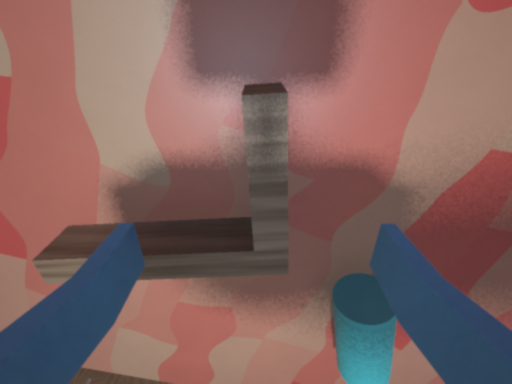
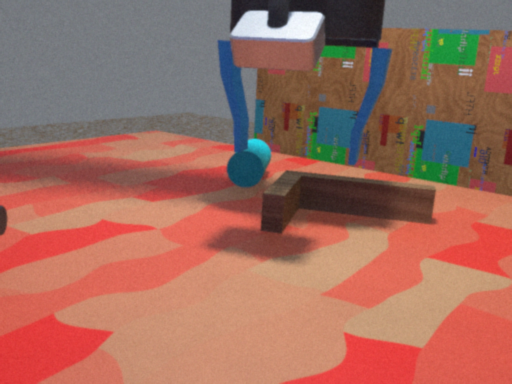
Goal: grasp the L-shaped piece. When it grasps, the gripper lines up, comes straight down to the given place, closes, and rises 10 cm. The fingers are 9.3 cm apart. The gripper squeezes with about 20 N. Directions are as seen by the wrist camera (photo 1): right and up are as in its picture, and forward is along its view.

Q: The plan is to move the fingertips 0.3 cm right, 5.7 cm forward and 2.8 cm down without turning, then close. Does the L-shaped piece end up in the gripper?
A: No.

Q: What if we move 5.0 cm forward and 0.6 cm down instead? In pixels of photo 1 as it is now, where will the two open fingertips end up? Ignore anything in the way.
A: [177, 238] and [335, 238]

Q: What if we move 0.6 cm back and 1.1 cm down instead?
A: [132, 277] and [382, 277]

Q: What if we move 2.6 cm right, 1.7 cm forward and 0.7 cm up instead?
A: [212, 223] and [414, 223]
